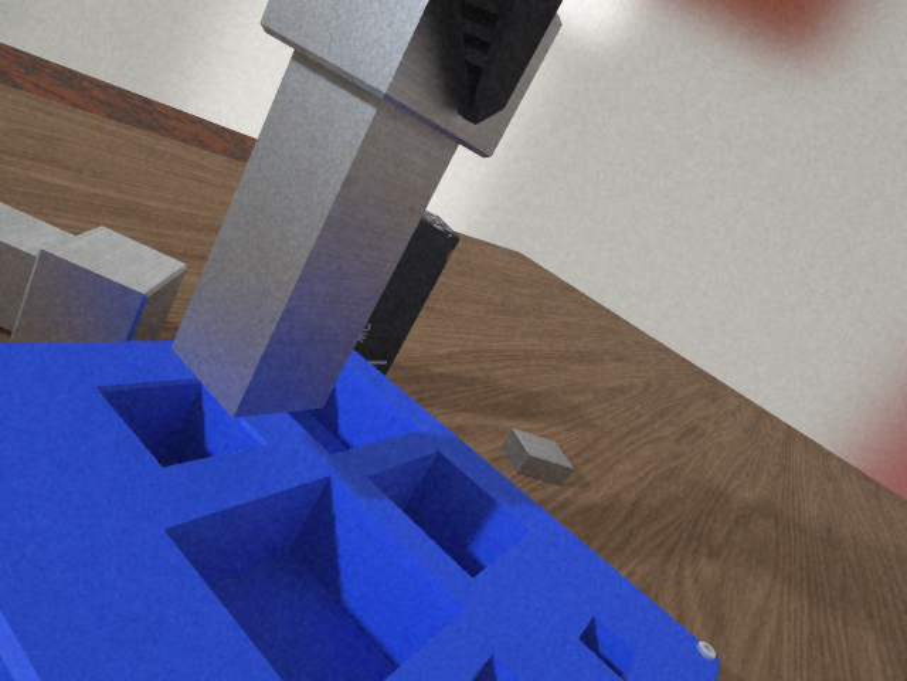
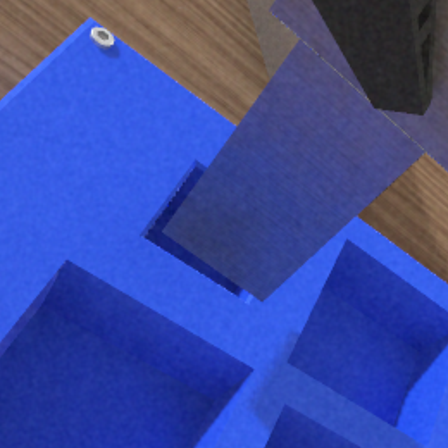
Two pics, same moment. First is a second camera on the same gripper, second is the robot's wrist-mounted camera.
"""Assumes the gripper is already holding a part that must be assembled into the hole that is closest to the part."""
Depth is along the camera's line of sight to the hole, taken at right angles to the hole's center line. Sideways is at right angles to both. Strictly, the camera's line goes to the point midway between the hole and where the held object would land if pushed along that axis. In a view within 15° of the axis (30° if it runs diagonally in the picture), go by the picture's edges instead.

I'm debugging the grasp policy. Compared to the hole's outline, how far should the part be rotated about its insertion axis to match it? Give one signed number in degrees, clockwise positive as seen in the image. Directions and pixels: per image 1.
-3°
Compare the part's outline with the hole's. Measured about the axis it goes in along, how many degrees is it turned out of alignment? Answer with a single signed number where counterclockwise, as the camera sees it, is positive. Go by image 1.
-3 degrees
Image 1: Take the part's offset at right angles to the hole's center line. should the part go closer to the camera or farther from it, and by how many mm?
farther from the camera, 6.2 mm
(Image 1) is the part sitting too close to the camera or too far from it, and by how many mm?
too close to the camera, 6.2 mm
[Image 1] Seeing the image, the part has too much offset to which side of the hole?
The right
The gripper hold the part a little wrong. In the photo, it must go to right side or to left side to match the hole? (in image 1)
Left side
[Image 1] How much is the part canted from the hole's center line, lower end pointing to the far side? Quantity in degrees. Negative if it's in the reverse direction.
0
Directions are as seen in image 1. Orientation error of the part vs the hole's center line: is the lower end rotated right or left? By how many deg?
0 degrees
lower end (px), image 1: (249, 379)
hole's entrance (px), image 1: (185, 416)
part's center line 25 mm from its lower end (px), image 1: (293, 285)
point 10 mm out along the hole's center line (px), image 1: (200, 383)
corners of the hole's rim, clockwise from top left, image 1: (100, 388), (202, 379), (263, 442), (164, 464)
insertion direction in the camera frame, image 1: [-0.48, 0.83, 0.28]
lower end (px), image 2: (240, 231)
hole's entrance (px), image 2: (221, 231)
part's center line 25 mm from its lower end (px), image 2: (288, 176)
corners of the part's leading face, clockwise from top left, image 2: (219, 162), (307, 231), (262, 302), (161, 231)
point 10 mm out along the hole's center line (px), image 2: (237, 212)
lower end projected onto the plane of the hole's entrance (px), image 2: (209, 266)
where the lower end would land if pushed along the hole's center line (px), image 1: (219, 444)
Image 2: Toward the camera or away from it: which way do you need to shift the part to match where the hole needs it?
Away
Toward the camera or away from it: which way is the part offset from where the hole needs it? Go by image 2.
Toward
